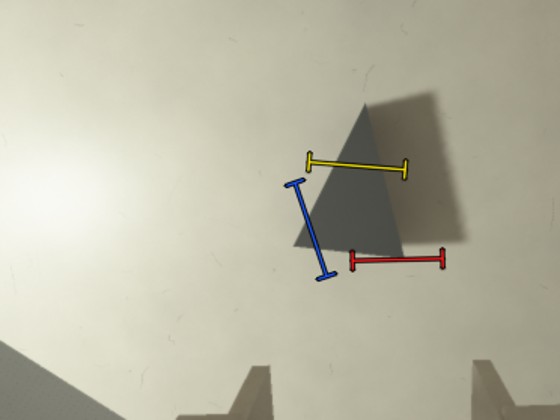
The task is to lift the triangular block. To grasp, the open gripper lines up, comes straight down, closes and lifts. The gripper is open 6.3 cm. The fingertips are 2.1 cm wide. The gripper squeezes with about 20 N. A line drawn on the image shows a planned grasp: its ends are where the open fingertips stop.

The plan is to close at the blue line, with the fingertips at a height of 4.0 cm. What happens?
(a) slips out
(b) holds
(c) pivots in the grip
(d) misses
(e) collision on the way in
d
